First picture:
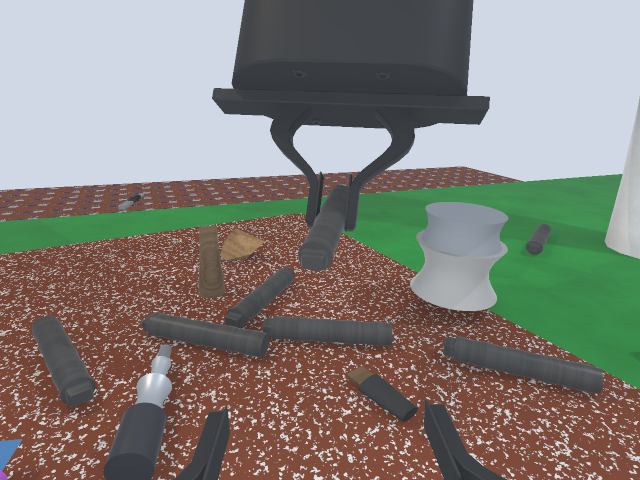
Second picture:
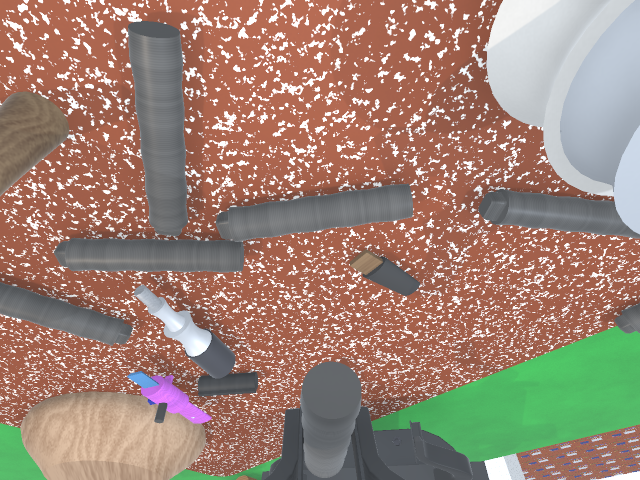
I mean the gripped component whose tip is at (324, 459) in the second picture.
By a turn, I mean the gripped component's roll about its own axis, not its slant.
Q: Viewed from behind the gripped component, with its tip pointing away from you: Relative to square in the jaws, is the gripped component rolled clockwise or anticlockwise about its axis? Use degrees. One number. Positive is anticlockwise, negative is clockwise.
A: 0
